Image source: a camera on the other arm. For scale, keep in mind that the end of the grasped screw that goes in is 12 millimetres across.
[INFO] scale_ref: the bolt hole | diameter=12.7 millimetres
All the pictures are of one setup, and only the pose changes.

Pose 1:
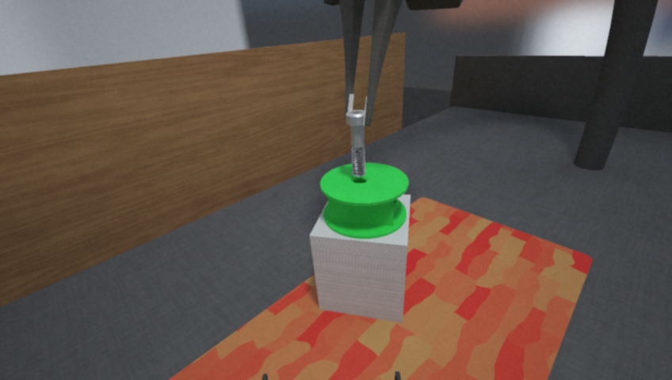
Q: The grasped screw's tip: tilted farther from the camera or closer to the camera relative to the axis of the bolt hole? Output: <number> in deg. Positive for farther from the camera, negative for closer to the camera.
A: -0.1

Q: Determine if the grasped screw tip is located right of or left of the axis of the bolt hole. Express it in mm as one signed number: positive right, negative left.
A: -1

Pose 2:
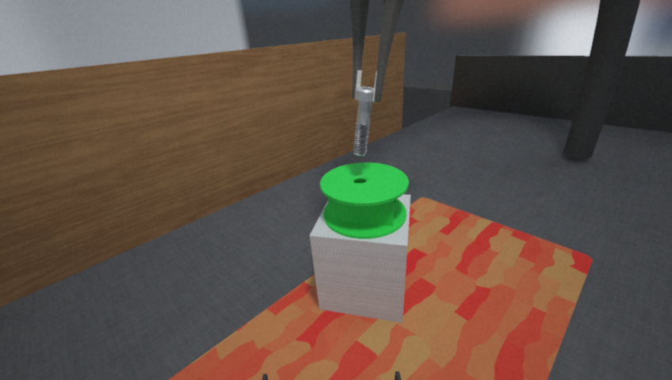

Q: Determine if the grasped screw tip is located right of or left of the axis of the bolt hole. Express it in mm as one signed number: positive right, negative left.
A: +1

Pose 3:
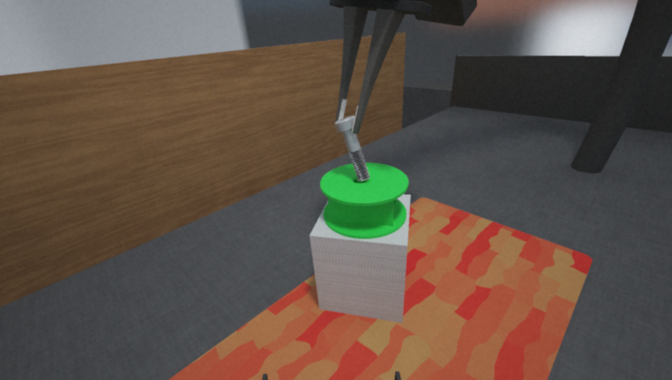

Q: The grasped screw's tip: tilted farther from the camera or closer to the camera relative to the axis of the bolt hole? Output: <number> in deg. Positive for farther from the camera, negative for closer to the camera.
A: -9.1

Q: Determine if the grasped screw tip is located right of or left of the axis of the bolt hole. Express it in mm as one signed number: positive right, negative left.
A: +4

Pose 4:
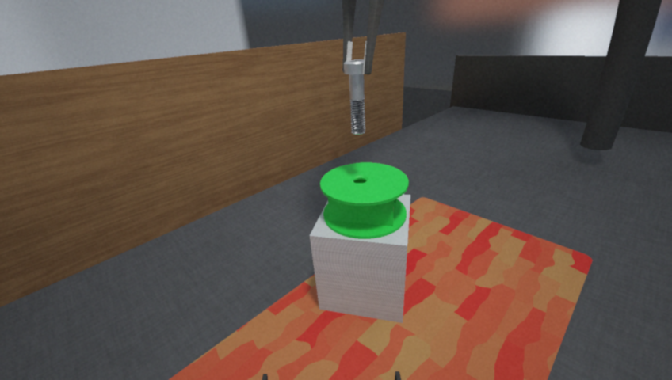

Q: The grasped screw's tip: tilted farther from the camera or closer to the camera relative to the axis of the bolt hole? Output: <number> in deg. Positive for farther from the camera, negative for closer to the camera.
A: +0.3

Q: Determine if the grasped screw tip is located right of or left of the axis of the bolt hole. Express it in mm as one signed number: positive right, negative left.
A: 0

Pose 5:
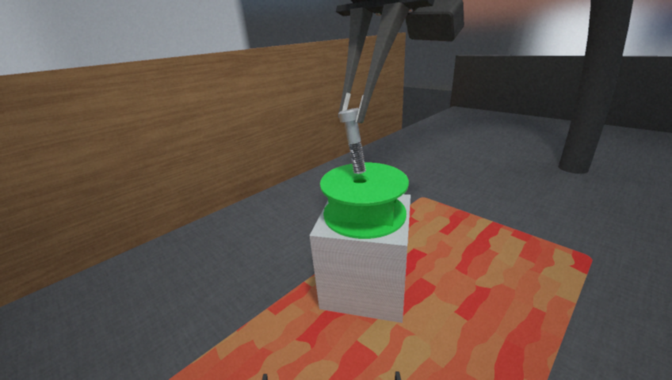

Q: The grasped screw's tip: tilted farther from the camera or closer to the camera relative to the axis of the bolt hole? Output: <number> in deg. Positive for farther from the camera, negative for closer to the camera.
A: -9.7

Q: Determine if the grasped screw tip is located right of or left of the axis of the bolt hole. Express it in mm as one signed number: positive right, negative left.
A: 0

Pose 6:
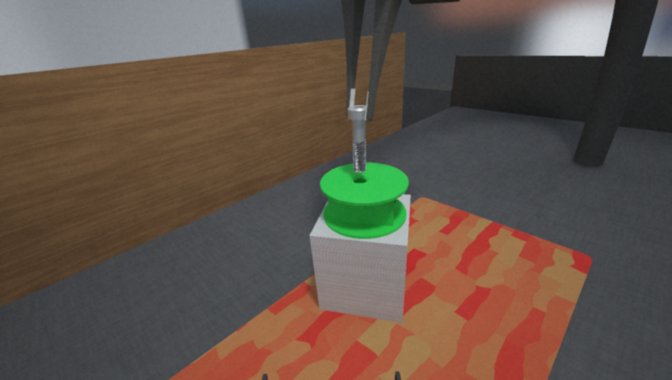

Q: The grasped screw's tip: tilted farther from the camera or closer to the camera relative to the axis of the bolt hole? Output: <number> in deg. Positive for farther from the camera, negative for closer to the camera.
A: -2.7

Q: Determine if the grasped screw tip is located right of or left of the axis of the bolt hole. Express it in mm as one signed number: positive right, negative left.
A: 0

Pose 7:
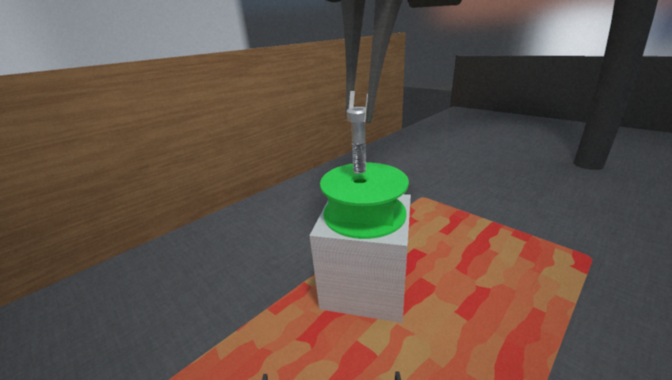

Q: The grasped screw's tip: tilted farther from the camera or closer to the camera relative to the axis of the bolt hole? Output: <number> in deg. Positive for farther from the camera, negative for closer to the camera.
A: 0.0

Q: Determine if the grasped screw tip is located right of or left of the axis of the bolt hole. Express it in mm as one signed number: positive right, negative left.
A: 0

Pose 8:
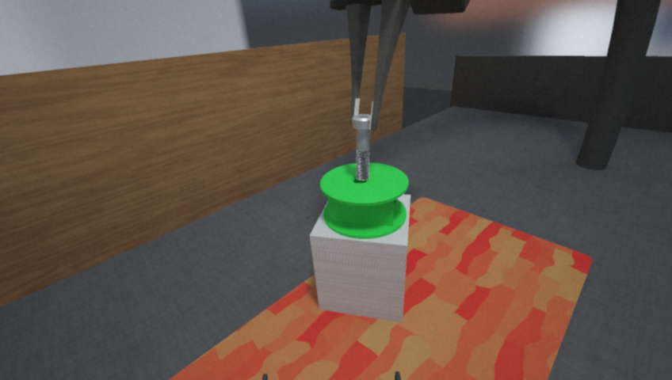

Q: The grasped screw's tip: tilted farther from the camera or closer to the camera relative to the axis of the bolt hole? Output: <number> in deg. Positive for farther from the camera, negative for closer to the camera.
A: -1.5

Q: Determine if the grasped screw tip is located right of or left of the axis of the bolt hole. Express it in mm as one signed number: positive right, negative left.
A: +3
